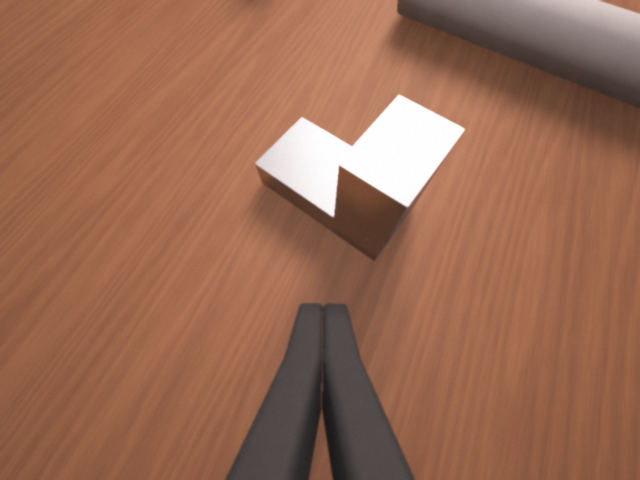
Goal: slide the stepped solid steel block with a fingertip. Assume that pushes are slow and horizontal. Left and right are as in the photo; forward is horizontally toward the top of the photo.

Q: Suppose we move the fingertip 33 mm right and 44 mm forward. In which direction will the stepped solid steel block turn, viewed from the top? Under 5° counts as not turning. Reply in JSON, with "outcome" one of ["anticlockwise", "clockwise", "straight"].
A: {"outcome": "anticlockwise"}

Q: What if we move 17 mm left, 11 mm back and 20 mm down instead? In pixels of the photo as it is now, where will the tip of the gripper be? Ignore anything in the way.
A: (282, 358)

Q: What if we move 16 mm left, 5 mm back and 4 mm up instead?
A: (276, 344)

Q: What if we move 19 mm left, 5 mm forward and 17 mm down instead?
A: (279, 319)

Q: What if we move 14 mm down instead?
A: (322, 331)

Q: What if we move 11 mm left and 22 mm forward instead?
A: (294, 271)

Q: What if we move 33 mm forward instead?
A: (322, 245)
